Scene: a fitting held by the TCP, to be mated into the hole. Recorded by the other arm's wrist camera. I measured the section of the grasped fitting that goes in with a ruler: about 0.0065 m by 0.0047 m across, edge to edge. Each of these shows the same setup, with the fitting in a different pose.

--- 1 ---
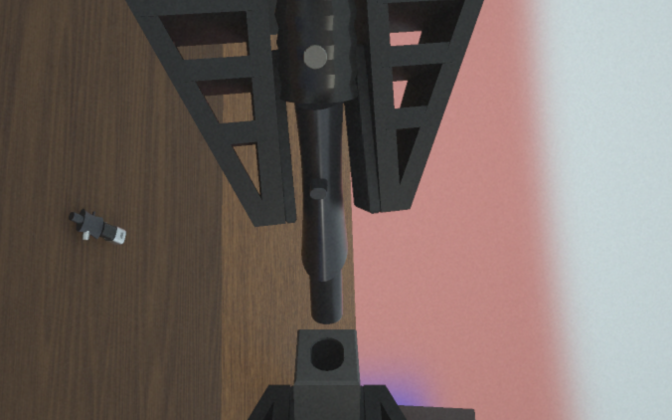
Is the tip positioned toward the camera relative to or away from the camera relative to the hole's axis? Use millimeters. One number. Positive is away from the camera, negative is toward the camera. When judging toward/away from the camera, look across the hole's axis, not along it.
-3
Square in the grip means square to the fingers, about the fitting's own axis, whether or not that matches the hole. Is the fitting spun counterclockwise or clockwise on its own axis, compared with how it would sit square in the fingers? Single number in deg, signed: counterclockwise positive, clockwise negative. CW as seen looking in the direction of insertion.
-11.6
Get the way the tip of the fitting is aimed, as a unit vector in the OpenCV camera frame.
[0.03, 0.96, 0.28]

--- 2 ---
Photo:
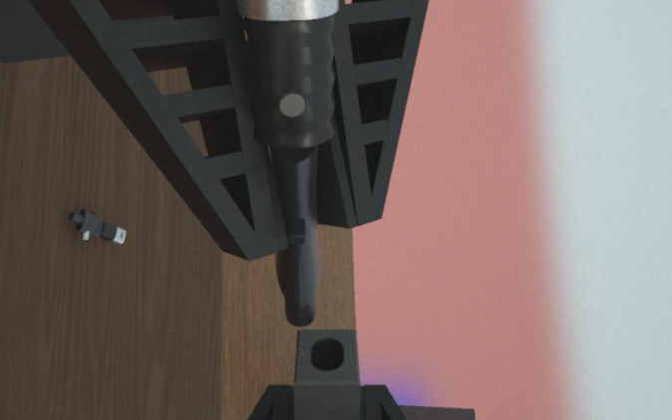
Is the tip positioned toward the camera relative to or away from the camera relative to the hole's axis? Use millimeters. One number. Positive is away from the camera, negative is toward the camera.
0
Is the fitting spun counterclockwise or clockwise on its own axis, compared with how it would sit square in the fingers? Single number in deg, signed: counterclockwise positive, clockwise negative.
-26.8
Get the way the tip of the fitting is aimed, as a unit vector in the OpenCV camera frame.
[0.00, 0.87, 0.50]

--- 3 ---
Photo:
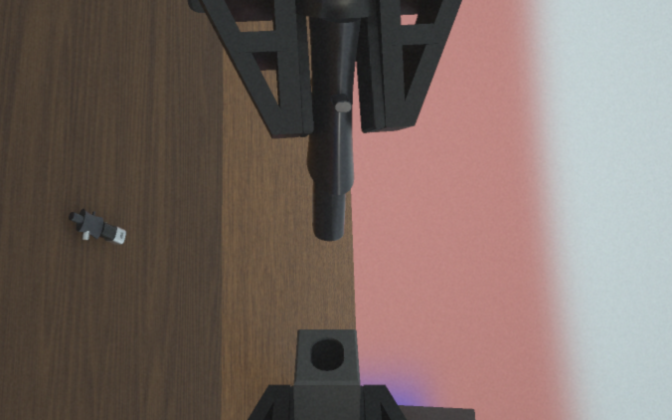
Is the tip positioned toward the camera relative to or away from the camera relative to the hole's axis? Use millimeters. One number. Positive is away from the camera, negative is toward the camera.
4
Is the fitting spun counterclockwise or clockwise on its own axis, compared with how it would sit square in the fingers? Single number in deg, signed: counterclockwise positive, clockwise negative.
0.0
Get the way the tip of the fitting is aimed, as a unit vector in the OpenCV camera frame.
[-0.02, 0.94, 0.35]

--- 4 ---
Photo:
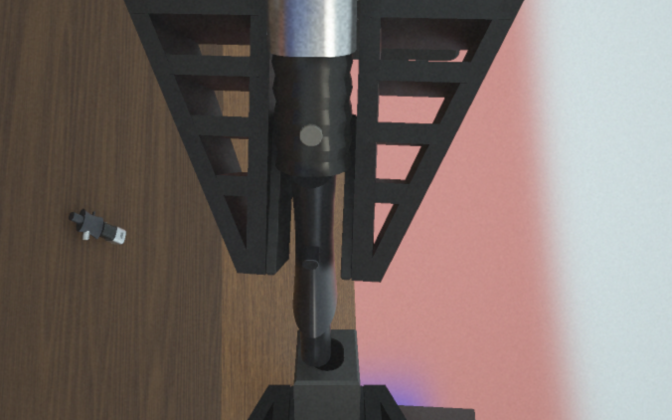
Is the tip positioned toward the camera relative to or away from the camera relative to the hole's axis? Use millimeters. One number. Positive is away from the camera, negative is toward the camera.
-1
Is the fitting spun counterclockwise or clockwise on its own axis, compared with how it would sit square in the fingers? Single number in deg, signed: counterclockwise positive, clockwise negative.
4.5
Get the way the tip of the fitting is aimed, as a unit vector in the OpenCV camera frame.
[0.00, 0.94, 0.35]

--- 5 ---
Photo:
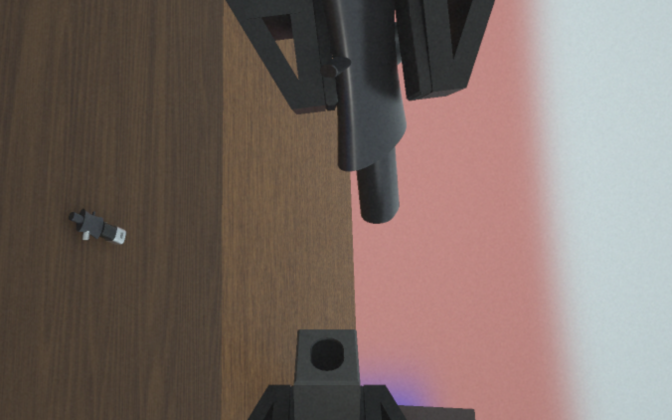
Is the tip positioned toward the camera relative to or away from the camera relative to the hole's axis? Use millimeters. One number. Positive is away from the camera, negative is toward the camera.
-3
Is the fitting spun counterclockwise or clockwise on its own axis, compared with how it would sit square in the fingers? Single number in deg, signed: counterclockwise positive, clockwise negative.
-29.0
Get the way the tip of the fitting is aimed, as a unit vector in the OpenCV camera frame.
[0.11, 0.92, 0.37]

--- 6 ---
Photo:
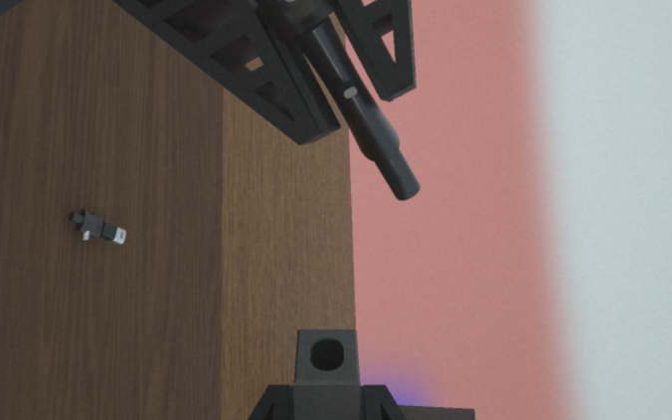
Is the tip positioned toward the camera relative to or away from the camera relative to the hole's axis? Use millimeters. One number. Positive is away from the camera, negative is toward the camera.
16
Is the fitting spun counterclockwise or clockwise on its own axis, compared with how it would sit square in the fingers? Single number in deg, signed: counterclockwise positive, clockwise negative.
7.6
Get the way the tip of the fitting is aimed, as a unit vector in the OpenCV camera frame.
[0.50, 0.80, 0.32]

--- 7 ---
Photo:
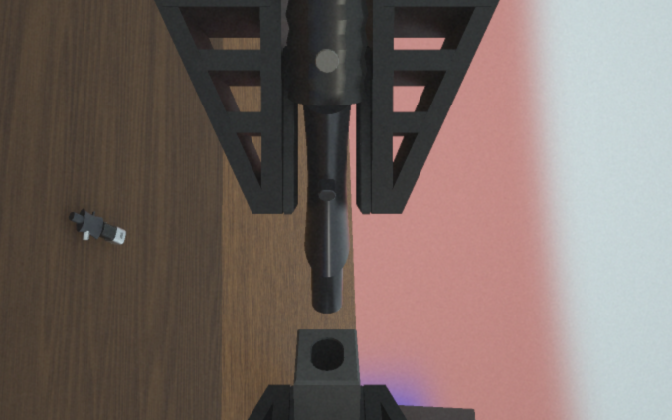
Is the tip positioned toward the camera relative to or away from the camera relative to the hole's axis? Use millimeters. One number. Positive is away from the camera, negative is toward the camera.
0
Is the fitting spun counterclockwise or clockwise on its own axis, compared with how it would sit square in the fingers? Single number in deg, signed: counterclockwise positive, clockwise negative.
0.0
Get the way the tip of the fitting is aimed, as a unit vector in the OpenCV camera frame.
[0.00, 0.94, 0.35]

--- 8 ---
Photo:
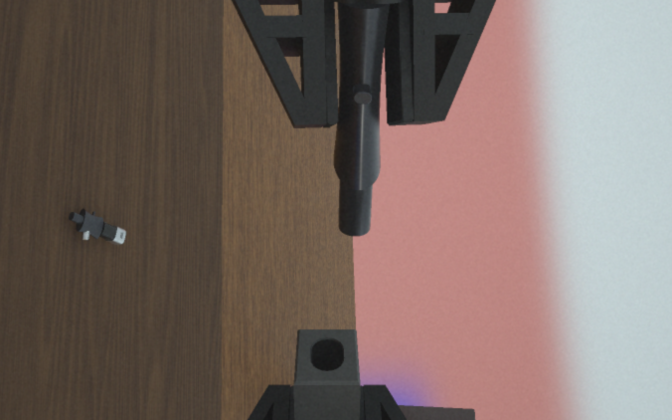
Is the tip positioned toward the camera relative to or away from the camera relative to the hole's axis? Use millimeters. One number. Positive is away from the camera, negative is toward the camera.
1
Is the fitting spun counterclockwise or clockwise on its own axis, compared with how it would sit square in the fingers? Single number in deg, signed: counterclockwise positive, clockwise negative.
-6.3
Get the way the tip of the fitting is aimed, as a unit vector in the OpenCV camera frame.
[-0.02, 0.93, 0.38]
